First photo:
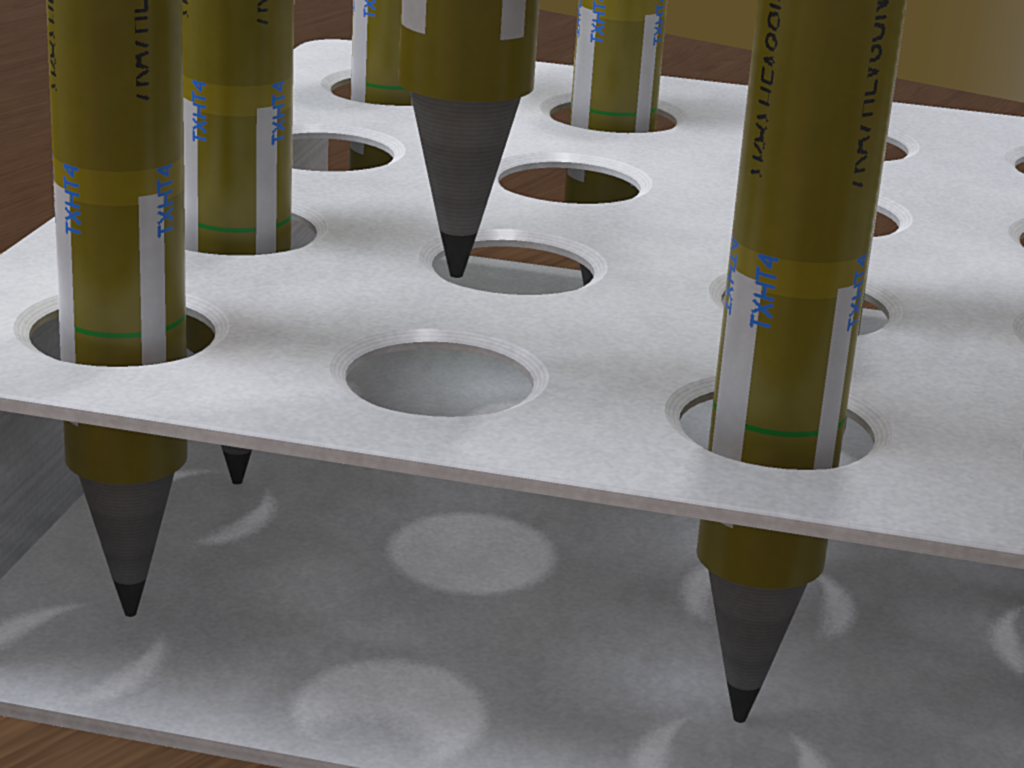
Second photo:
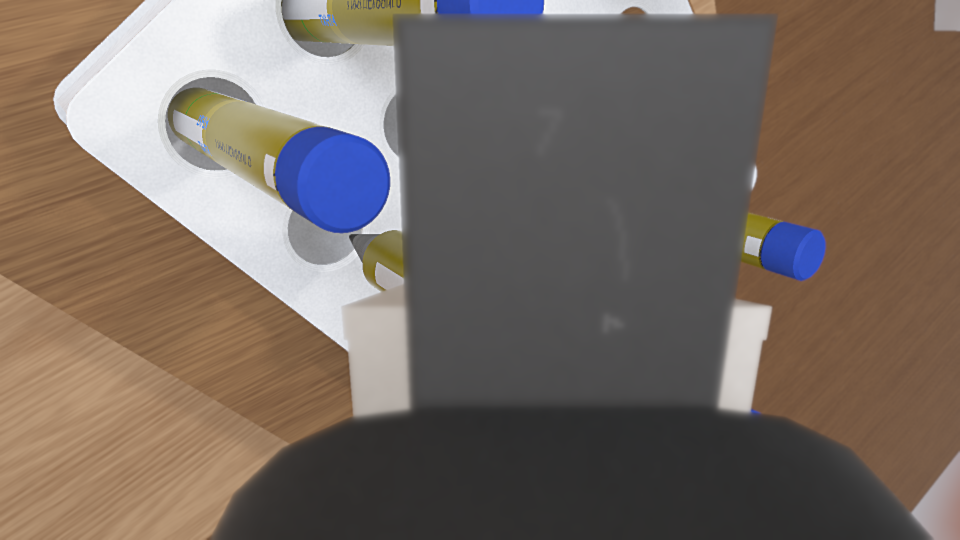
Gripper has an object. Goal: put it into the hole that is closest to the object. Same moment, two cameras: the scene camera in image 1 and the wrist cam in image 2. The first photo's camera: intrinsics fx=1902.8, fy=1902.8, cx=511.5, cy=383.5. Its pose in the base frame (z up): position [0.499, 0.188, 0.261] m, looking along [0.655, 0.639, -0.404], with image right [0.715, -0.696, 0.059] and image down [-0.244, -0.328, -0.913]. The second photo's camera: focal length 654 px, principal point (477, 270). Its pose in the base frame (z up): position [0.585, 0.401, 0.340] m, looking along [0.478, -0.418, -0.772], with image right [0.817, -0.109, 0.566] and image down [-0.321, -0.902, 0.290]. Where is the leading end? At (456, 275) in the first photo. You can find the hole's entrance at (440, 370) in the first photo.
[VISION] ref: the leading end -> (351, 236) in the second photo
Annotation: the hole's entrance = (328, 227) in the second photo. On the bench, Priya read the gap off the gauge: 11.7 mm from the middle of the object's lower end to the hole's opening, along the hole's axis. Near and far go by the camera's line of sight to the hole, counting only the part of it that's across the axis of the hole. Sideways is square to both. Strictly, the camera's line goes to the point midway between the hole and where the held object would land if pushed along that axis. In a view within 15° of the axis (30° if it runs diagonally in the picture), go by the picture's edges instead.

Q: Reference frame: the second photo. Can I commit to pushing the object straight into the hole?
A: Yes. It's lined up and straight, so push it straight in.
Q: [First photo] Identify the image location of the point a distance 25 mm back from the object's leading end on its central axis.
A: (467, 66)
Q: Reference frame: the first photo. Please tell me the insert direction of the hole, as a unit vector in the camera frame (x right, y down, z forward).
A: [-0.06, 0.91, 0.40]
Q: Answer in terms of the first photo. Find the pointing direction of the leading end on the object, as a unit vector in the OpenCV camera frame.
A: [-0.06, 0.91, 0.40]
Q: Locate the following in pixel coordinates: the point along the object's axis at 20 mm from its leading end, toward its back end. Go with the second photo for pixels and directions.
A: (385, 257)
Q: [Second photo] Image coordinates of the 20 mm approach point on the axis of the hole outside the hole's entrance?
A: (358, 246)
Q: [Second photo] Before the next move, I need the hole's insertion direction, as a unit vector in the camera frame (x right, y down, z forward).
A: [-0.57, -0.29, 0.77]
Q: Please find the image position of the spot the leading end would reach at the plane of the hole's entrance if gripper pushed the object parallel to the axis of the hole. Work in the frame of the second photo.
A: (334, 226)
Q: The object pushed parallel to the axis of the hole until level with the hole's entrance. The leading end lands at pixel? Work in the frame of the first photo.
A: (451, 367)
